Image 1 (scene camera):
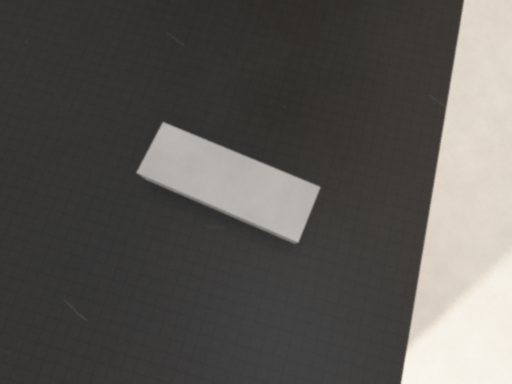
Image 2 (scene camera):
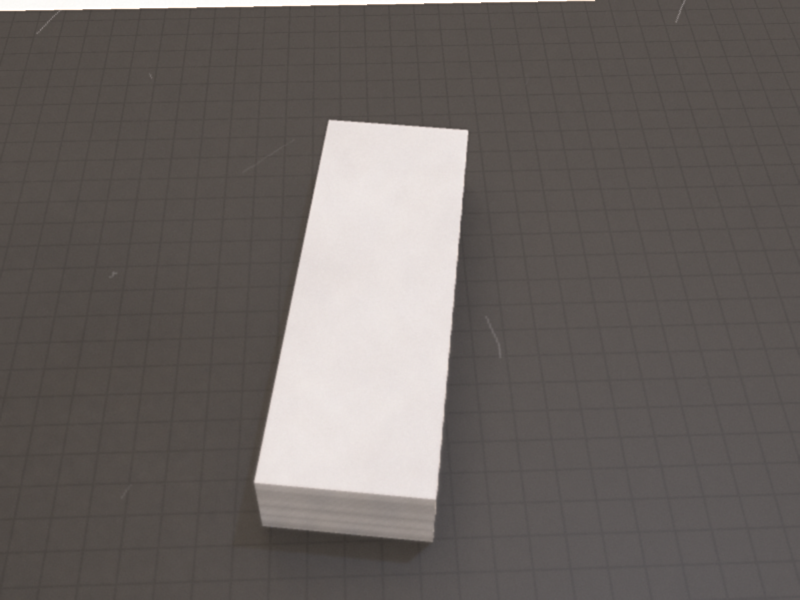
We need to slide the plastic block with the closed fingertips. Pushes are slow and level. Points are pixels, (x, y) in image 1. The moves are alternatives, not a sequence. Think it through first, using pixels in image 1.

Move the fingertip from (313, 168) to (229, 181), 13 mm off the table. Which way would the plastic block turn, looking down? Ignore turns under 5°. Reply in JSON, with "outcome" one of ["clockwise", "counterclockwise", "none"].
Center of mass: (229, 183)
Looking along the push, its line passes 1 mm right of the center of mass.
The fingertip meets that side 58° from head-on, so it slides along it, and the force ends up left of the center of mass.
That turns it clockwise.
Answer: {"outcome": "clockwise"}

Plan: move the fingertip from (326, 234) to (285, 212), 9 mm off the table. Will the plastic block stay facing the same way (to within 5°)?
Center of mass: (229, 183)
Looking along the push, its line passes 1 mm right of the center of mass.
That leaves almost no lever to turn it.
Answer: Yes.
